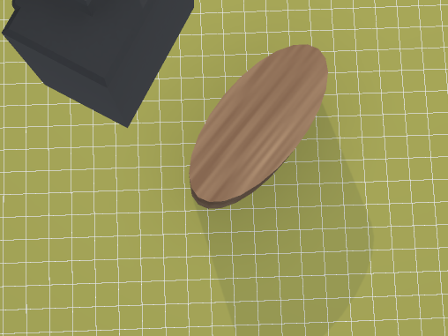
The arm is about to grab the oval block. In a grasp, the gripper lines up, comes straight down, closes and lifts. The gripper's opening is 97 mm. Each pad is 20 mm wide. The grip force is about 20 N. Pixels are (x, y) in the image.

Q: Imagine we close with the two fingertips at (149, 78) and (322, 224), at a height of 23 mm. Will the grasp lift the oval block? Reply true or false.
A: true
